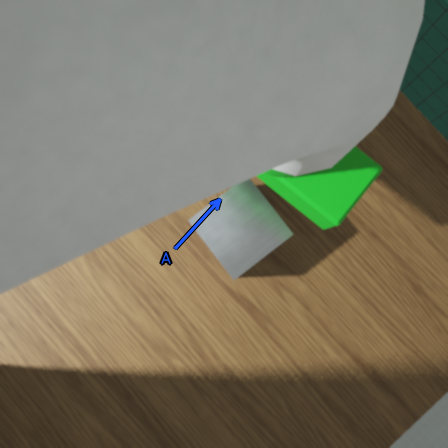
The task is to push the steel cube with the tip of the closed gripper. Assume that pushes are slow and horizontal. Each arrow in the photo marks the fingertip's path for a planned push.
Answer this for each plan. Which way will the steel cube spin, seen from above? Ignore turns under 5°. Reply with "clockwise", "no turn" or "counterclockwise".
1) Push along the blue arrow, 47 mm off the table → clockwise
